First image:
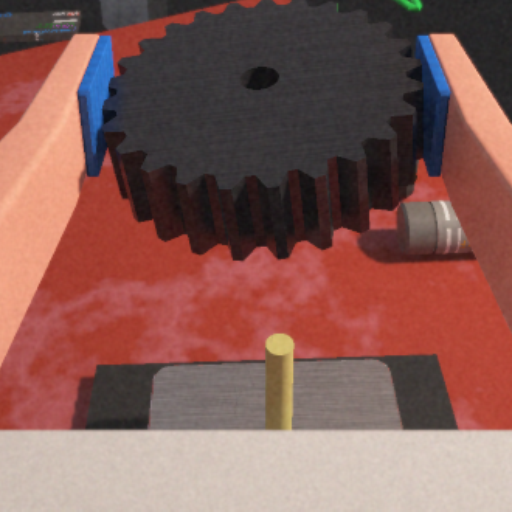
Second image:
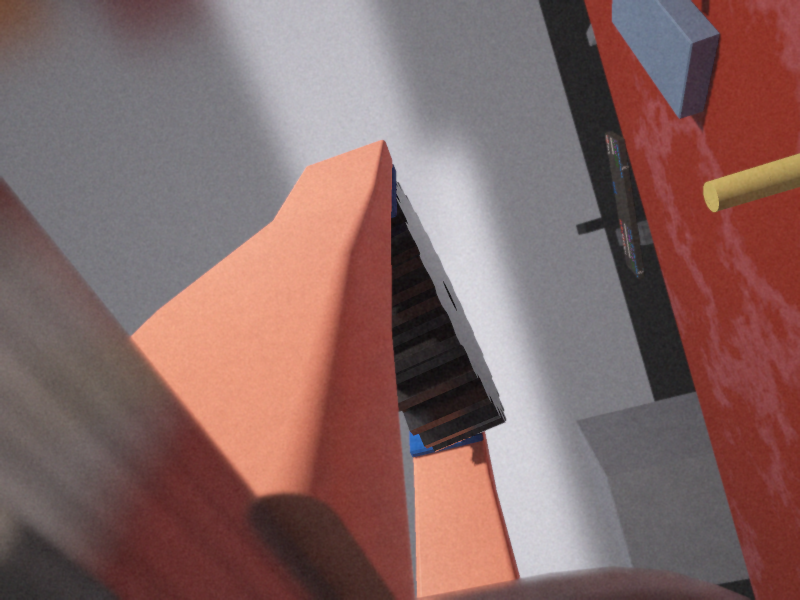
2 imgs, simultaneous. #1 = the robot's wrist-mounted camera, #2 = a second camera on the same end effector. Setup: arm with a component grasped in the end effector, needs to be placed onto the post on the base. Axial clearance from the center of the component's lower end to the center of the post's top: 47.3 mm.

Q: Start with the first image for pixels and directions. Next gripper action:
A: Tilt the component's tail end 6 degrees to the right and 6 degrees away from the viewer, pivoting on its leading end. Shift the component 2 mm to the right and 3 mm away from the viewer. Then slide it straight on.
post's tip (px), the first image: (279, 344)
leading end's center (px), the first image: (268, 144)
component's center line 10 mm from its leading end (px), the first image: (261, 94)
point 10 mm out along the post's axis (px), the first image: (280, 304)
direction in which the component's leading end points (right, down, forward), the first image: [0.11, 0.84, 0.54]
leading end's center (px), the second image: (450, 295)
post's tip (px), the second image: (710, 197)
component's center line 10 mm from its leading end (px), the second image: (401, 318)
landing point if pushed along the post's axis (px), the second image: (720, 216)
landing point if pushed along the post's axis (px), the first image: (267, 357)
